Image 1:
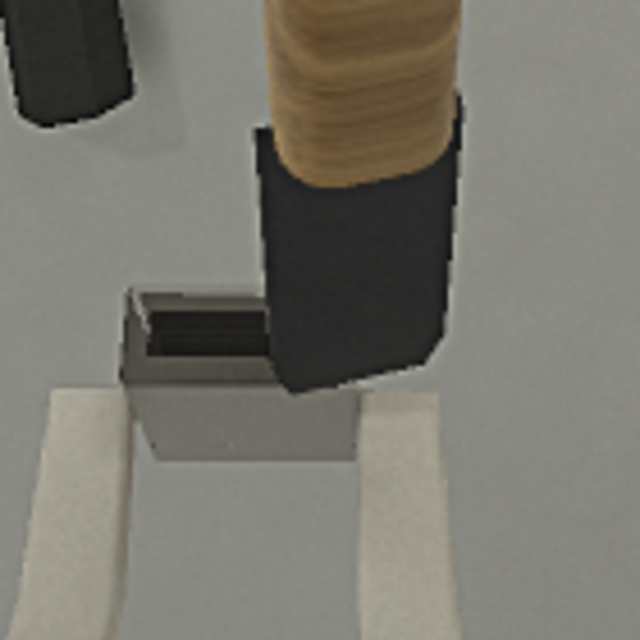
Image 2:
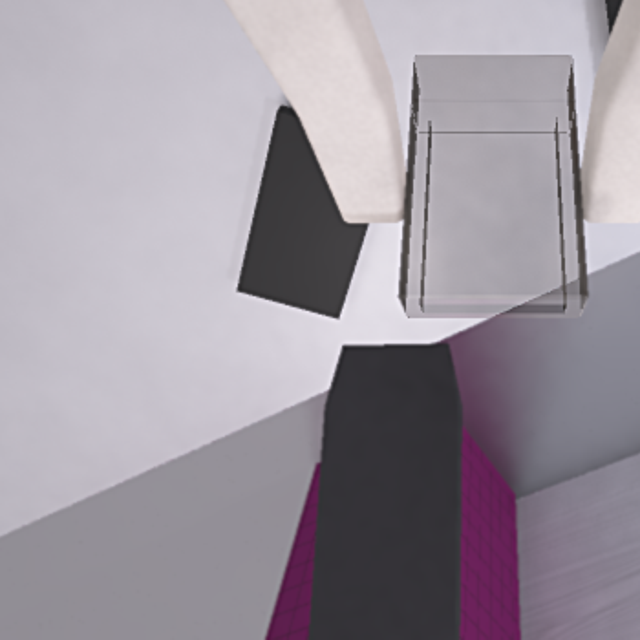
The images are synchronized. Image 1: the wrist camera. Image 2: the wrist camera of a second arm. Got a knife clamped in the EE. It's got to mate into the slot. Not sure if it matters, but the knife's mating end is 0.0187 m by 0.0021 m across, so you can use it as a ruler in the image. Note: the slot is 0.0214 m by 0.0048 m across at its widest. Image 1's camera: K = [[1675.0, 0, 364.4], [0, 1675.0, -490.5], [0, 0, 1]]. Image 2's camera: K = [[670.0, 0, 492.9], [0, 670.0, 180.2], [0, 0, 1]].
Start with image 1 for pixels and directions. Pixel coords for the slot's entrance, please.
(241, 334)
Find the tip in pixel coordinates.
(357, 375)
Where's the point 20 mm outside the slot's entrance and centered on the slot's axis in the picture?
(231, 285)
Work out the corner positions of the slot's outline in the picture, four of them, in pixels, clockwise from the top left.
(150, 310), (334, 312), (333, 358), (146, 356)
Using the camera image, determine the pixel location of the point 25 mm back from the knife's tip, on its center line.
(358, 269)
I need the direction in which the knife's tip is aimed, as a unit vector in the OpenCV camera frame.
[-0.01, 0.76, 0.65]
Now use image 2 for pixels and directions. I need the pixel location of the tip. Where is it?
(395, 344)
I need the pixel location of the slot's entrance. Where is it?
(493, 309)
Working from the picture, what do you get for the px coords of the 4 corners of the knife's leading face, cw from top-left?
(342, 345), (446, 343), (449, 343), (345, 345)
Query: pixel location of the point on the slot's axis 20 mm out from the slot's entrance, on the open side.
(493, 454)
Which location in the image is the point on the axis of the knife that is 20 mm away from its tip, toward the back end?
(388, 505)
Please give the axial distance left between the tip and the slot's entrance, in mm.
6.5 mm
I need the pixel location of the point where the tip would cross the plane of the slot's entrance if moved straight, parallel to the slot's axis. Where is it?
(398, 297)
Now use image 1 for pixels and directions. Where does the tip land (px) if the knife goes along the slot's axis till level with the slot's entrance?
(357, 389)
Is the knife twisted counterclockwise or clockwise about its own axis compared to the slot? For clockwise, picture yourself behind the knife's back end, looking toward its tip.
counterclockwise
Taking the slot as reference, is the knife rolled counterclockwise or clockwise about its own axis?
counterclockwise
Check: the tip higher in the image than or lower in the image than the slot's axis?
lower
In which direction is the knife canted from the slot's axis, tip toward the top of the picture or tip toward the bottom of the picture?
down
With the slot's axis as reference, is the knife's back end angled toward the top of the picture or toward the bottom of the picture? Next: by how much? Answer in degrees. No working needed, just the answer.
up, 10°
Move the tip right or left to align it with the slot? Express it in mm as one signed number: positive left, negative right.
13.4
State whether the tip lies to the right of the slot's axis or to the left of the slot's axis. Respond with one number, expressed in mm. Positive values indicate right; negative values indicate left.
13.4
